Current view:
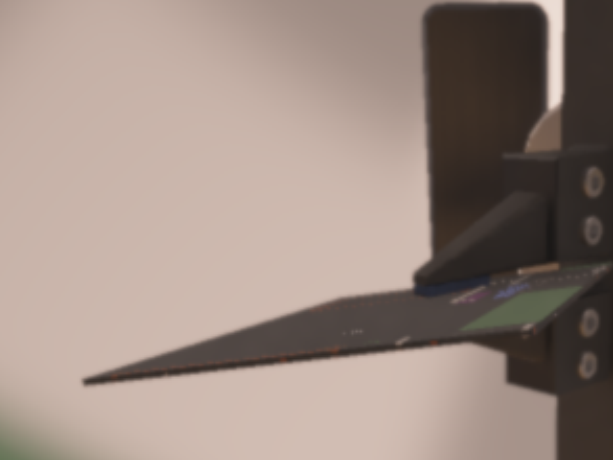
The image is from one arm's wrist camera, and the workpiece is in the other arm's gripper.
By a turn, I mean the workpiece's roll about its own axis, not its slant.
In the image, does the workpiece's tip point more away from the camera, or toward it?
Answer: toward

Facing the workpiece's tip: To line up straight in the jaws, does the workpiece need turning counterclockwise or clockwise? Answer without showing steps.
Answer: clockwise

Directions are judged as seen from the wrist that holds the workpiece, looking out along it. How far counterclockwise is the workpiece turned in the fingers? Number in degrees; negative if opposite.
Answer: -8

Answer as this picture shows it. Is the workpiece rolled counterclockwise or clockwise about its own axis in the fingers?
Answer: counterclockwise

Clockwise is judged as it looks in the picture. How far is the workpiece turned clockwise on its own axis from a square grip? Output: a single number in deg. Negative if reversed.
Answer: -8
